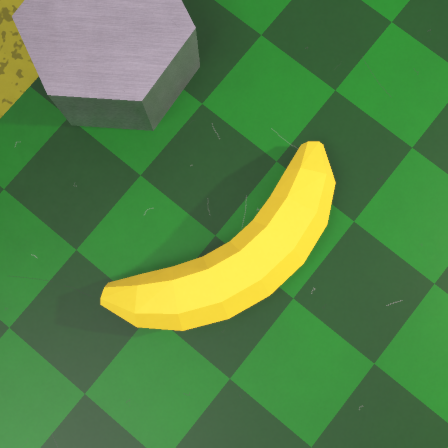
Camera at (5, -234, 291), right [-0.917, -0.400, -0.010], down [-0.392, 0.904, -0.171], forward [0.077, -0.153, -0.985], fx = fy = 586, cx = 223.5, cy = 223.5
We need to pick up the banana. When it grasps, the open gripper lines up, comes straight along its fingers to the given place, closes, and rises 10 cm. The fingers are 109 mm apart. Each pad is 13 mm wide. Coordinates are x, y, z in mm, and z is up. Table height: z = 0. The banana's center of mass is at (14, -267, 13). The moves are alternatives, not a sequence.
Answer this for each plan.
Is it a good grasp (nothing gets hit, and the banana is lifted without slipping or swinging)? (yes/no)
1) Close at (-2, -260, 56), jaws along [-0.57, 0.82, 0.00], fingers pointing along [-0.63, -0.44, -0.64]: no
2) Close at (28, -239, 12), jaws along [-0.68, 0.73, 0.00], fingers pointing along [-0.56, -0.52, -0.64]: yes
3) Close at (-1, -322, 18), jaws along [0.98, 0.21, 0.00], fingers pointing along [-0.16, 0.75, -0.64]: no
